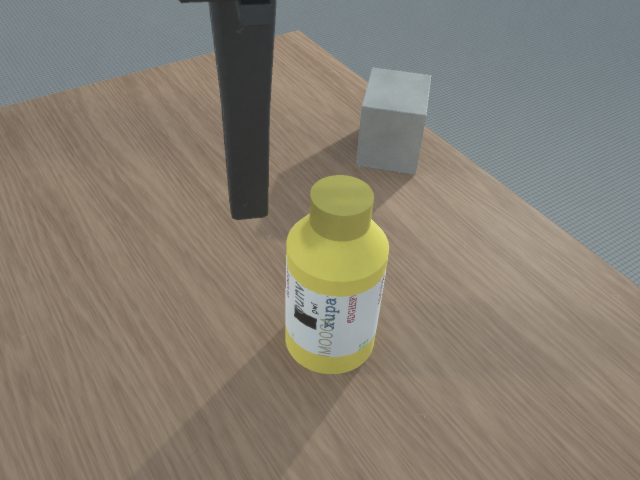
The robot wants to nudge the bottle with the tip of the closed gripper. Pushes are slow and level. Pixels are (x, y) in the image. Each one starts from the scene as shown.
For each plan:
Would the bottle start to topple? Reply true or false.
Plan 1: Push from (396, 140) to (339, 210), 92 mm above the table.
true
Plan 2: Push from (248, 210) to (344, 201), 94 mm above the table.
true
